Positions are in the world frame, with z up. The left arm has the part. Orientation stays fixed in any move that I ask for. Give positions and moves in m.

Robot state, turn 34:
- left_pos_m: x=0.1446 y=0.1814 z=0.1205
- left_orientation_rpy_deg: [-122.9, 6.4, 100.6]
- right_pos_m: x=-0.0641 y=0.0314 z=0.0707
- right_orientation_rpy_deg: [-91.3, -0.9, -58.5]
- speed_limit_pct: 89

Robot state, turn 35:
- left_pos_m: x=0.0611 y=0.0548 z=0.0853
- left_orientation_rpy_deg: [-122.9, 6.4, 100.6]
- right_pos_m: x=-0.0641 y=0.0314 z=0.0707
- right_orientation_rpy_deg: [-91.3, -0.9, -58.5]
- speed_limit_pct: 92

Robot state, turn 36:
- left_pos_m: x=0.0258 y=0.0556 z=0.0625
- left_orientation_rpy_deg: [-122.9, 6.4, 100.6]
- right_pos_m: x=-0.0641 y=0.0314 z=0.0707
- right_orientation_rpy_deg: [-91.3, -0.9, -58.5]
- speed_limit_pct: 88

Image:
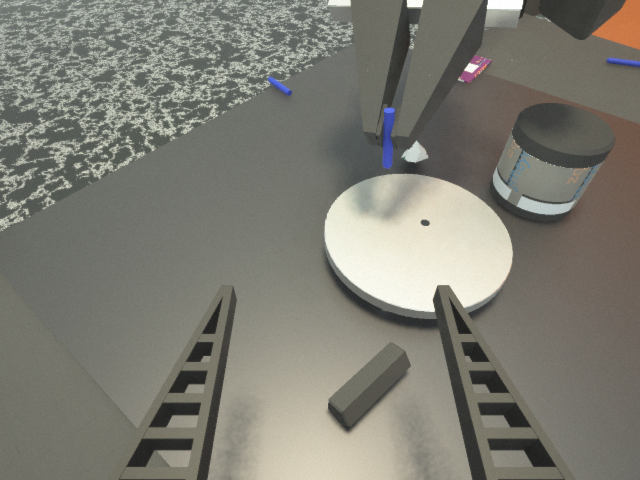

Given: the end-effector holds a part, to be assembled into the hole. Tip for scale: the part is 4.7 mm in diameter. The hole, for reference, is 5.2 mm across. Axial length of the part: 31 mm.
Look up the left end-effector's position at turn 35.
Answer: x=0.0611 y=0.0548 z=0.0853

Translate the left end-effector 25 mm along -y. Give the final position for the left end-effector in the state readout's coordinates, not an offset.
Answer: x=0.0258 y=0.0306 z=0.0625

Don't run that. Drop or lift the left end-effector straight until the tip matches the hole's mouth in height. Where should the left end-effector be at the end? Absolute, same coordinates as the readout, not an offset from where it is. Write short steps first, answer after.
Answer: Now at x=0.0258 y=0.0556 z=0.0625
Move by x=0.0000 y=0.0000 z=-0.0310
x: 0.0258 + 0.0000 = 0.0258
y: 0.0556 + 0.0000 = 0.0556
z: 0.0625 - 0.0310 = 0.0315
Answer: x=0.0258 y=0.0556 z=0.0315
